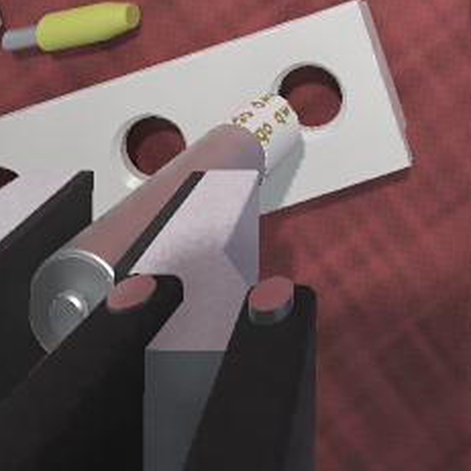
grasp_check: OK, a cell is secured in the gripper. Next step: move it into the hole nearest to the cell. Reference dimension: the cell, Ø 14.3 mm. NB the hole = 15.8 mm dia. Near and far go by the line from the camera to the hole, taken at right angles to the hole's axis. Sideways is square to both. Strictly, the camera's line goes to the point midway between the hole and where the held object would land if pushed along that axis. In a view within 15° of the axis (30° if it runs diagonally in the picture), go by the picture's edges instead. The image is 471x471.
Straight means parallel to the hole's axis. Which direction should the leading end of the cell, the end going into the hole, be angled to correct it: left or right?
left
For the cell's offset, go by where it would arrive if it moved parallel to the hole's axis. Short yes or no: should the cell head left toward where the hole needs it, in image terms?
No
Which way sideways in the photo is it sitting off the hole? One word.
left
